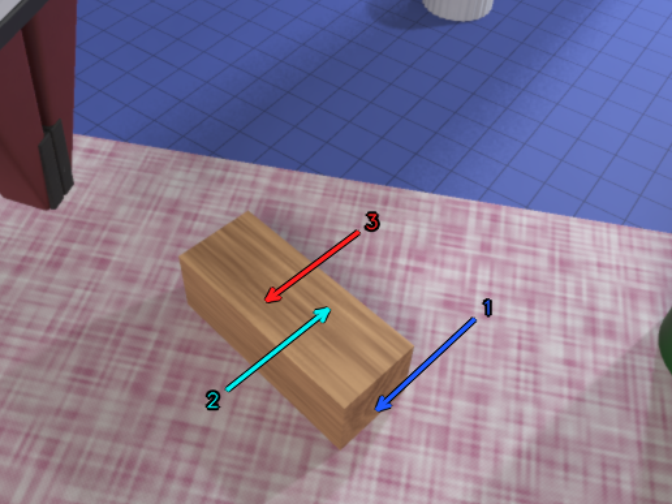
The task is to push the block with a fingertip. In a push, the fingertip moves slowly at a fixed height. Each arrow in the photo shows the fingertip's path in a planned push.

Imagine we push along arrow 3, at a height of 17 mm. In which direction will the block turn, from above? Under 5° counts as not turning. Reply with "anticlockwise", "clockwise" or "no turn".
anticlockwise
